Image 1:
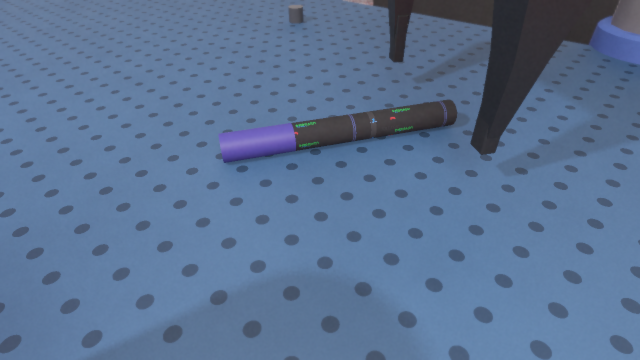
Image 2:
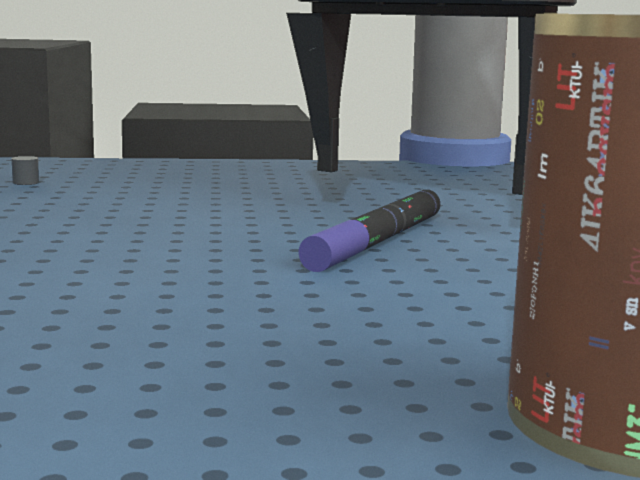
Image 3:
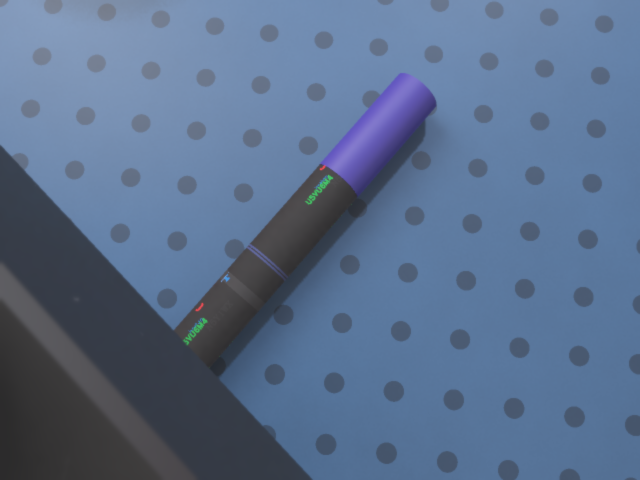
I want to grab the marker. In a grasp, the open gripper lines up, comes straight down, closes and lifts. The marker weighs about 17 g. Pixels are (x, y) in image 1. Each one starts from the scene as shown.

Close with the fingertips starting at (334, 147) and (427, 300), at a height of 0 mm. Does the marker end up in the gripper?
No.

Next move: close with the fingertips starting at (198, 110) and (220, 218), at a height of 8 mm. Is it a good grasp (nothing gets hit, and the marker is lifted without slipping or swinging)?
No.

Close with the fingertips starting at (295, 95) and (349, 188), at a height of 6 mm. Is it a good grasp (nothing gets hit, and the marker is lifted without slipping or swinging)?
Yes.

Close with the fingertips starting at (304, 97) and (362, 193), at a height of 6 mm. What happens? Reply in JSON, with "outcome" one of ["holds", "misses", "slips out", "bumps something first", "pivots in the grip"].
{"outcome": "holds"}

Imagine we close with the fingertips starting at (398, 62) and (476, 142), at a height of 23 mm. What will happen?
The fingers miss it, and close on air.

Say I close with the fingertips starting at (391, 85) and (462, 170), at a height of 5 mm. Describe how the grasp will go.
It's held firmly, and lifts cleanly.

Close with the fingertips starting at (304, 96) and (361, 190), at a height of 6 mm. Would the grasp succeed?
Yes.

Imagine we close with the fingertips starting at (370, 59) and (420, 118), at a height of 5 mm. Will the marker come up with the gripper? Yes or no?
No
